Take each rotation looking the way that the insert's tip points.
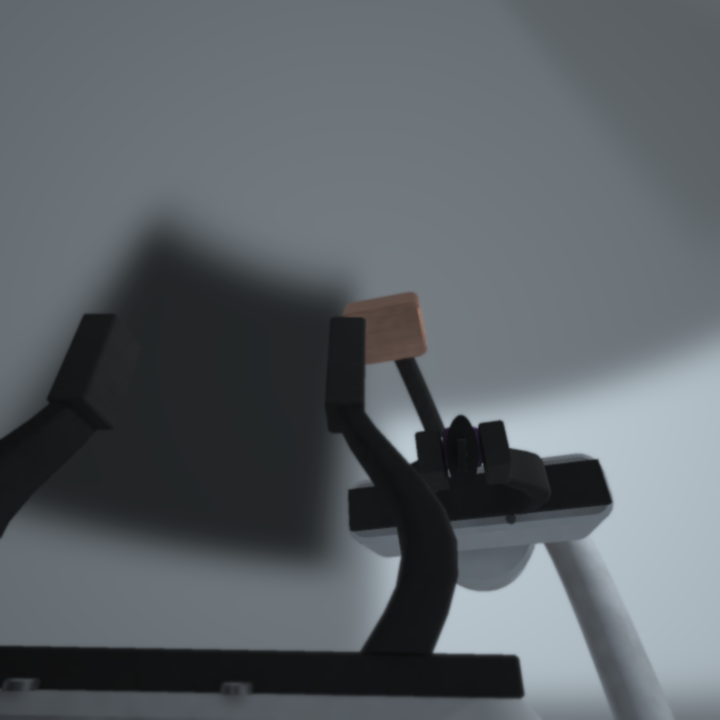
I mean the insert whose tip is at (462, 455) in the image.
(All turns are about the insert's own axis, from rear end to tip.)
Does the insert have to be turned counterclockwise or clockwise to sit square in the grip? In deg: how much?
Clockwise, 7 degrees

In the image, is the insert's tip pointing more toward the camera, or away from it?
Toward
